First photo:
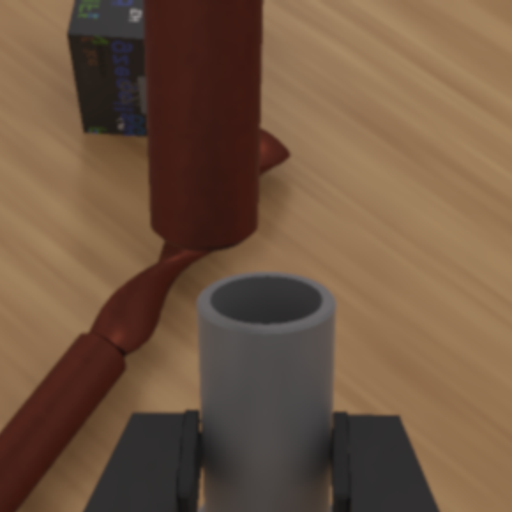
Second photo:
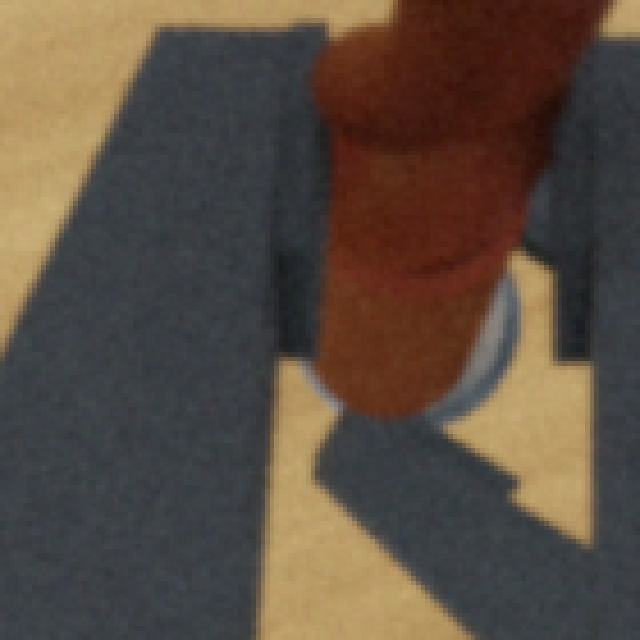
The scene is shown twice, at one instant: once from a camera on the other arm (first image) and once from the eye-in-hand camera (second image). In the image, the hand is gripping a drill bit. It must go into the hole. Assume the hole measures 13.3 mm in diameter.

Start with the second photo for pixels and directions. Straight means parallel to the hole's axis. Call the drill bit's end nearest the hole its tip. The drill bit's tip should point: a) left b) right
b
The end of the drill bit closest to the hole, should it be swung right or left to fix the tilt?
It should be swung right.
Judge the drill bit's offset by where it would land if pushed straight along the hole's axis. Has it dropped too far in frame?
Yes
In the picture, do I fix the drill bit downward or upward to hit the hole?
Fix it upward in the picture.
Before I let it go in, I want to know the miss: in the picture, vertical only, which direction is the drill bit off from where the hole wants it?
Down
